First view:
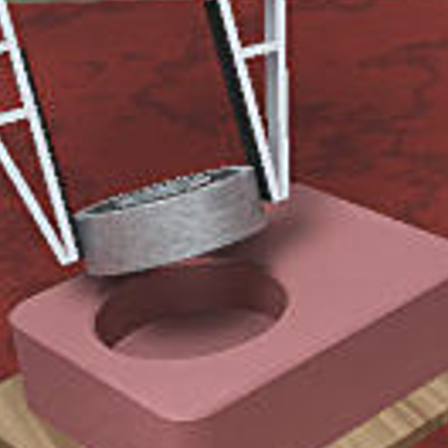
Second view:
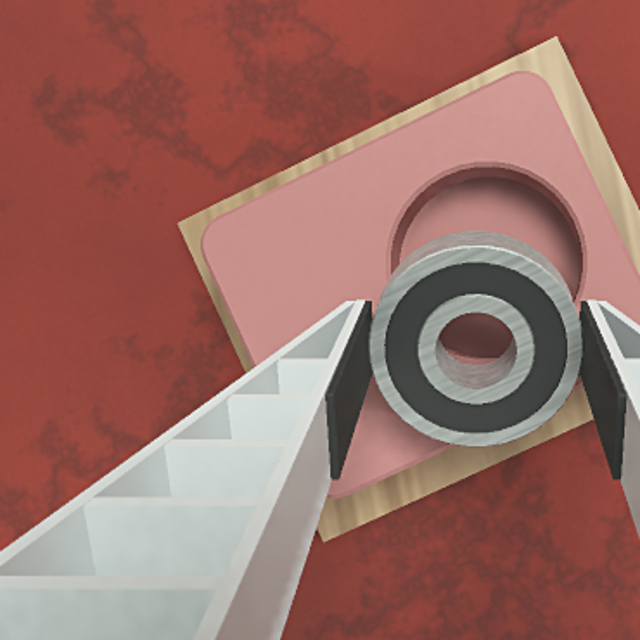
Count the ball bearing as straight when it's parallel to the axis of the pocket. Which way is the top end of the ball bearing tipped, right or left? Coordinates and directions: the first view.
It's tipped left.
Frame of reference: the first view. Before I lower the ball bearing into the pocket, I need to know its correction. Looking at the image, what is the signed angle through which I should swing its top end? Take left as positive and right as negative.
-6°
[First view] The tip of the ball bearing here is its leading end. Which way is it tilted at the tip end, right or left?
right
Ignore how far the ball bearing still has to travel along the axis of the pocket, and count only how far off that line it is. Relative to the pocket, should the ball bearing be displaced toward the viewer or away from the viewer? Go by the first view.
Toward the viewer
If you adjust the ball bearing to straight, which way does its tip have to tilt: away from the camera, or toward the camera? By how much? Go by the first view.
Away from the camera, 19 degrees
